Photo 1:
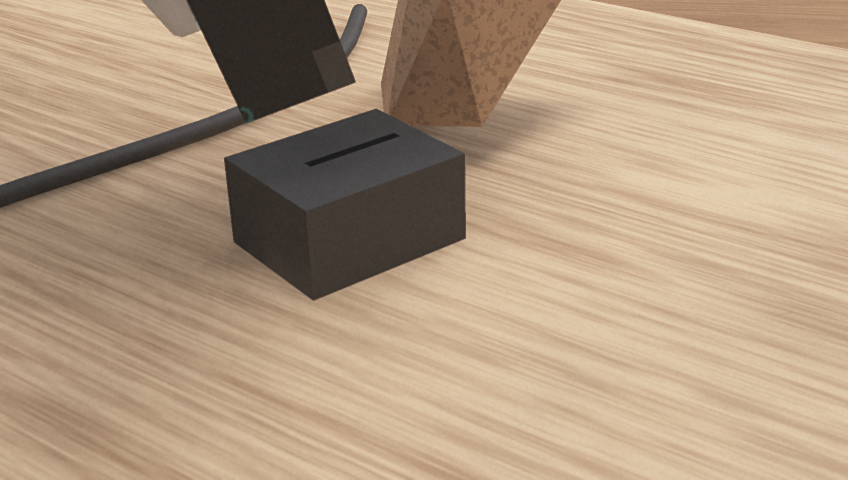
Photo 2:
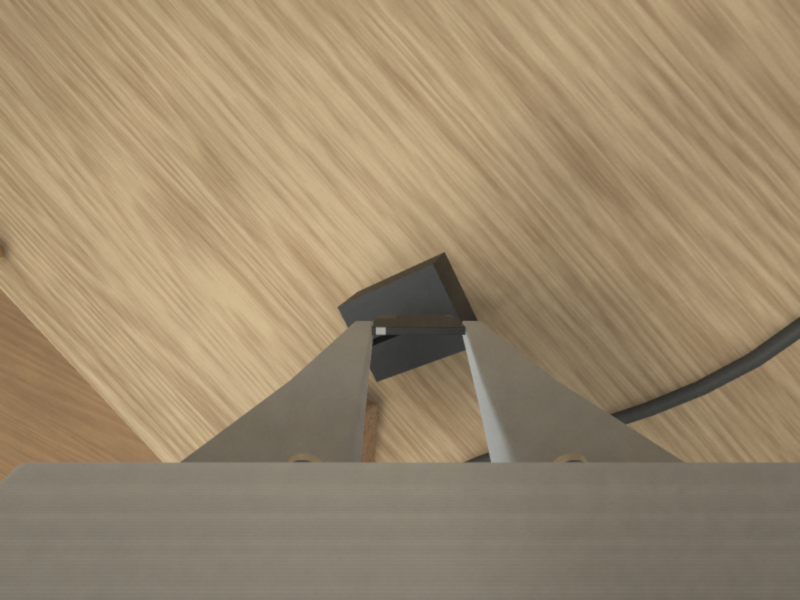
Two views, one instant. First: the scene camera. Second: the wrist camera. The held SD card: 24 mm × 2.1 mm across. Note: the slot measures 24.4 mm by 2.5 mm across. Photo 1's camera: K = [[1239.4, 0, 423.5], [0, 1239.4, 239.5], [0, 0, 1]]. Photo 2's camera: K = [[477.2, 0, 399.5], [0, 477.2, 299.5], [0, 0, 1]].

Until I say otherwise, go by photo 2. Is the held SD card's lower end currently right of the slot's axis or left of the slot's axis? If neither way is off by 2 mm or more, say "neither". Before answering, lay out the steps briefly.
Leading end at (414, 318), slot at (396, 332)
Gap along the axis ≈ 18.3 mm
Pushed straight in, it lands at (427, 301)
Its miss has a component of 30.8 px right
Scale that way ≈ 2.66 px/mm
Offset = 30.8 / 2.66 = 11.6 mm
Answer: Right

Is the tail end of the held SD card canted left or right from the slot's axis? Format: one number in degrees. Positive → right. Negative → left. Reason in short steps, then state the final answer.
Leading end at (414, 318)
30 mm back along its center line: (418, 329)
If it were straight, that would be at (386, 355)
The difference has a component of 30.2 px right
At about 3.68 px/mm, that's 30.2 / 3.68 = 8.2 mm
Its tail end leans asin(8.2 / 30) = 16° that way, so its leading end points left
Answer: 16

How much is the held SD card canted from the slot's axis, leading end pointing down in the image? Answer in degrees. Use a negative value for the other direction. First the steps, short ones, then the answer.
Leading end at (414, 318)
30 mm back along its center line: (418, 329)
If it were straight, that would be at (386, 355)
The difference has a component of 26.2 px up in the image
At about 3.52 px/mm, that's 26.2 / 3.52 = 7.4 mm
Its tail end leans asin(7.4 / 30) = 14° that way, so its leading end points down in the image
Answer: 14

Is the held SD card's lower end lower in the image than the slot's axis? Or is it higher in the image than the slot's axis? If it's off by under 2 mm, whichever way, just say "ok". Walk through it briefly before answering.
Leading end at (414, 318), slot at (396, 332)
Gap along the axis ≈ 18.3 mm
Pushed straight in, it lands at (427, 301)
Its miss has a component of 34.4 px up in the image
Scale that way ≈ 2.58 px/mm
Offset = 34.4 / 2.58 = 13.3 mm
Answer: Higher

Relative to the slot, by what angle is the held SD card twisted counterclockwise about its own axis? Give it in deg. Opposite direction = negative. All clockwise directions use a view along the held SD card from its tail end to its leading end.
-26

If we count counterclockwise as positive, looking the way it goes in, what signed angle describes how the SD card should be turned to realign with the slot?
26°
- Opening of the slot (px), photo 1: (353, 149)
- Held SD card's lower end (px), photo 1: (300, 100)
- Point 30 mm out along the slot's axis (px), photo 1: (345, 19)
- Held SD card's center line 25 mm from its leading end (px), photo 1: (258, 3)
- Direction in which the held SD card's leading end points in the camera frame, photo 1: [0.25, 0.66, 0.70]
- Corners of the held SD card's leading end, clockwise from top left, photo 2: (377, 315), (452, 315), (452, 321), (377, 321)
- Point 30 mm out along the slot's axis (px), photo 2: (369, 366)
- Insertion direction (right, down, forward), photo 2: [0.28, -0.30, 0.91]
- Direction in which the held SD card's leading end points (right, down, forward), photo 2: [0.00, -0.06, 1.00]
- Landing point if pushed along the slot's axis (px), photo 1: (306, 180)

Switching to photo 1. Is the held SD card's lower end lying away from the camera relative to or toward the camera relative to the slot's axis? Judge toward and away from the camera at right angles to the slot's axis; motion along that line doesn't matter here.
Toward
